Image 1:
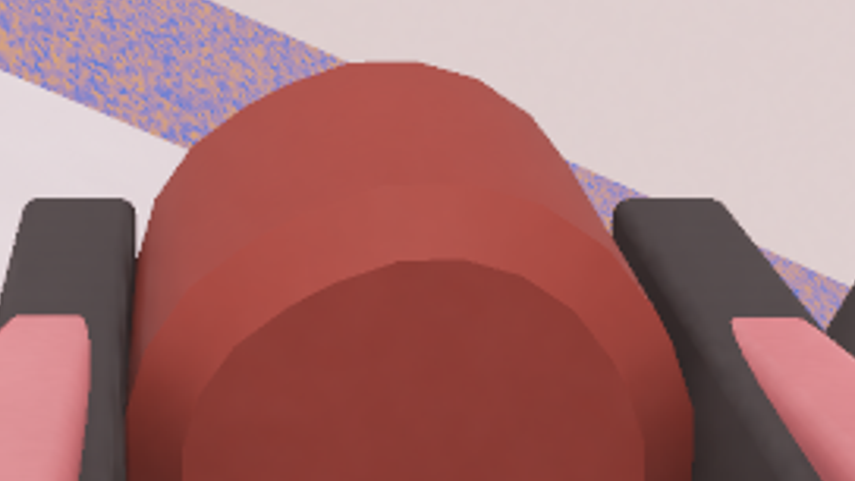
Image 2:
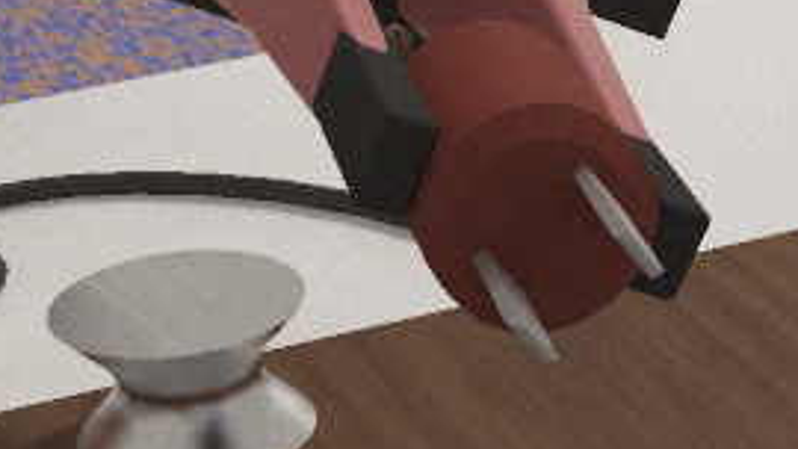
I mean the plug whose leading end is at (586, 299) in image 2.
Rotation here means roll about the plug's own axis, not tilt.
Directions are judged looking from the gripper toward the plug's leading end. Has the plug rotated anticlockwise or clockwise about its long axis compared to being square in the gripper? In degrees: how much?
29° anticlockwise

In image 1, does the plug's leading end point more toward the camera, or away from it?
away

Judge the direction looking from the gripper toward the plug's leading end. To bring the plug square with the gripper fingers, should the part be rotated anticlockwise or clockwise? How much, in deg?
29° clockwise
